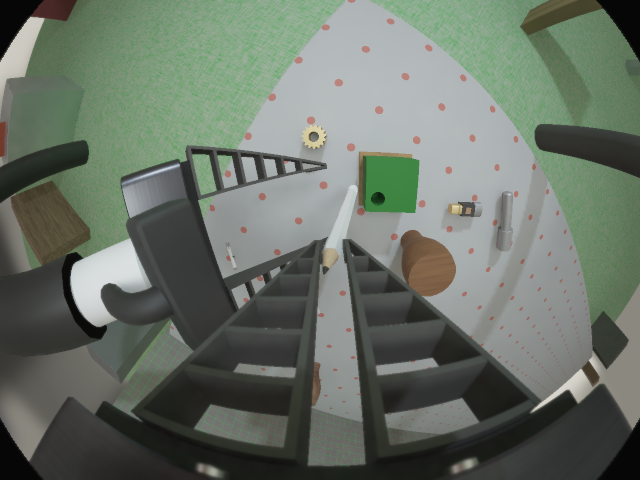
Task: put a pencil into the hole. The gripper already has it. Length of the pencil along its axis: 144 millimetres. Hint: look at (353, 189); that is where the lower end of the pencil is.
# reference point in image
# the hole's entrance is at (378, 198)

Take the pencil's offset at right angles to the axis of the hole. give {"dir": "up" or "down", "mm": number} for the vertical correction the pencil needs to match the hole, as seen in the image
{"dir": "down", "mm": 10.9}
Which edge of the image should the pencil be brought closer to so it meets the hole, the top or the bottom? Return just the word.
bottom
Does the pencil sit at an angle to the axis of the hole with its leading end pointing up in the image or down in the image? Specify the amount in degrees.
up, 3°
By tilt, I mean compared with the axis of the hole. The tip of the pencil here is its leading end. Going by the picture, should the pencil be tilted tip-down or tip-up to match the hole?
tip-down
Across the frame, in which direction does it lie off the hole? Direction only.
left
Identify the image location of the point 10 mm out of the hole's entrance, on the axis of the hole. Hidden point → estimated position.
(379, 201)
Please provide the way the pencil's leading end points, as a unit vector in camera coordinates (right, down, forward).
[0.22, -0.45, 0.87]
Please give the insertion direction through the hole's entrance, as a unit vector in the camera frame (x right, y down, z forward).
[0.09, -0.40, 0.91]
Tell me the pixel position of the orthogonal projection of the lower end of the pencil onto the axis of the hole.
(379, 201)
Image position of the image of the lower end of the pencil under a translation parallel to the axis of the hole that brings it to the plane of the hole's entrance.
(352, 187)
